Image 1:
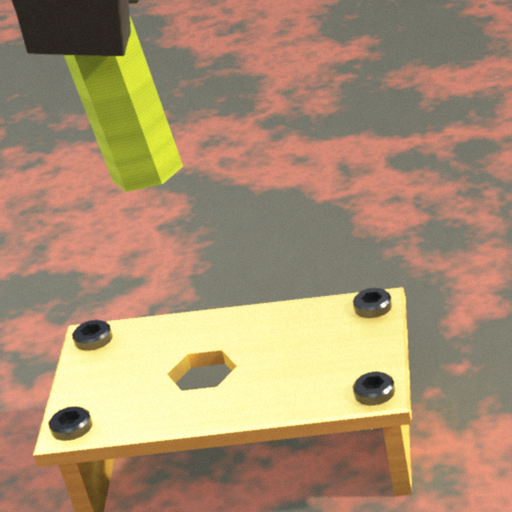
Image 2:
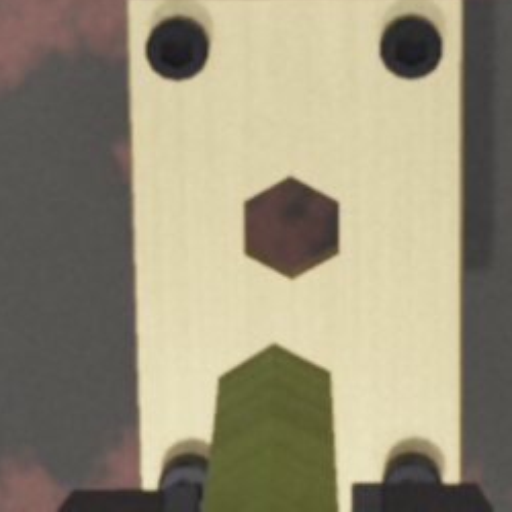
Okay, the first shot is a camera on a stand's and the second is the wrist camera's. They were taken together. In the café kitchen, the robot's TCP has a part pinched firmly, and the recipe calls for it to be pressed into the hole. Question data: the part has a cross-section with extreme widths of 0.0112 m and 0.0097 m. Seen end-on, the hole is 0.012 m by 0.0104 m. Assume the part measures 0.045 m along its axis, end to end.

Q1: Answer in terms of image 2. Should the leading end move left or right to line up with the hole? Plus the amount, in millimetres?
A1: 0.5 mm left

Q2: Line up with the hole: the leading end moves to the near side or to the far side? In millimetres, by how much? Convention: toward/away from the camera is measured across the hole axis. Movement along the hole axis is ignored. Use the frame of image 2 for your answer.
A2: 0.6 mm to the far side

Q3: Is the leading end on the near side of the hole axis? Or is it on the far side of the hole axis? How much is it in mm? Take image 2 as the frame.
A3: 0.6 mm to the near side

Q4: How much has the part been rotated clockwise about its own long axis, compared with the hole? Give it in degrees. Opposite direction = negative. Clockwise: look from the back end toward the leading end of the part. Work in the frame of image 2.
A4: -1

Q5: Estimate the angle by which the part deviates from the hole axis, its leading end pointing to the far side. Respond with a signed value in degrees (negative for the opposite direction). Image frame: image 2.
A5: +6

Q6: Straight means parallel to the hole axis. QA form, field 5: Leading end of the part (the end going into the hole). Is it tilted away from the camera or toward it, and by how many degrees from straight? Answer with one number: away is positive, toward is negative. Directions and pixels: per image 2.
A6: 6°

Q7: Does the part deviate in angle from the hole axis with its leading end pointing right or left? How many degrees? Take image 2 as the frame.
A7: 2 deg left

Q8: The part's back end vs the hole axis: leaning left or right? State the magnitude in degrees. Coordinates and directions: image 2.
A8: 2 deg right
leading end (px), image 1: (147, 173)
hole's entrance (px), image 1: (202, 370)
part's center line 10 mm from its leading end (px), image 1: (126, 115)
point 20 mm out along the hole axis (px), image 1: (176, 272)
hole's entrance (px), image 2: (291, 228)
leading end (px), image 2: (275, 406)
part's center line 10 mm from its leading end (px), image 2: (274, 459)
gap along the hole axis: 37.9 mm
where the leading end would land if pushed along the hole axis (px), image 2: (296, 223)
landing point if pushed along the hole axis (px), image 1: (199, 368)
